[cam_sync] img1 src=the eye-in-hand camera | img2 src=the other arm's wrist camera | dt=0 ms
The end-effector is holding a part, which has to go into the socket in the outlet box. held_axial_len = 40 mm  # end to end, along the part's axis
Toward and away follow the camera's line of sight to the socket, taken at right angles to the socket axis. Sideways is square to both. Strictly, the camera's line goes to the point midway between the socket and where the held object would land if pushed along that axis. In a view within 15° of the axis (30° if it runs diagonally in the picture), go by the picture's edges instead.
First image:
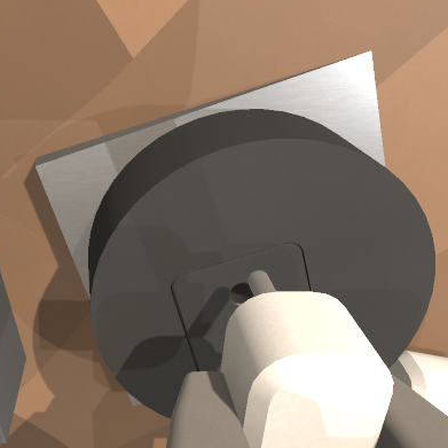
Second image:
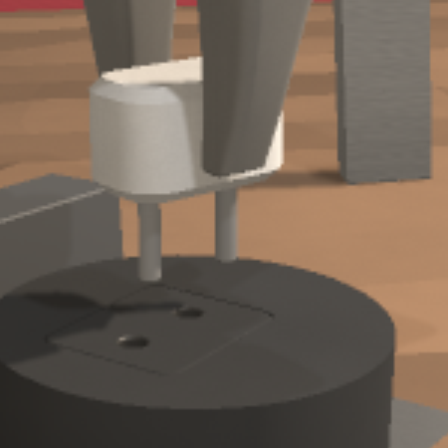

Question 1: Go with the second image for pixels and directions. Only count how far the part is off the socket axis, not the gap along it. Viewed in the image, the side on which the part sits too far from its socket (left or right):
Right
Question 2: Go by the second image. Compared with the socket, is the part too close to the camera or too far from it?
Too far
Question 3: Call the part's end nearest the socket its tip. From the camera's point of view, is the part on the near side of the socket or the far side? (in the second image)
The far side.
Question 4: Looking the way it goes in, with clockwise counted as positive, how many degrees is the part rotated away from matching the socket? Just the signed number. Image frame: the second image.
+19
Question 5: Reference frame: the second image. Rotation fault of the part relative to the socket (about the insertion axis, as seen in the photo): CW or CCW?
CW
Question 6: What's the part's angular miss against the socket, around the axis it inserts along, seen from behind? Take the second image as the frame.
19 degrees clockwise
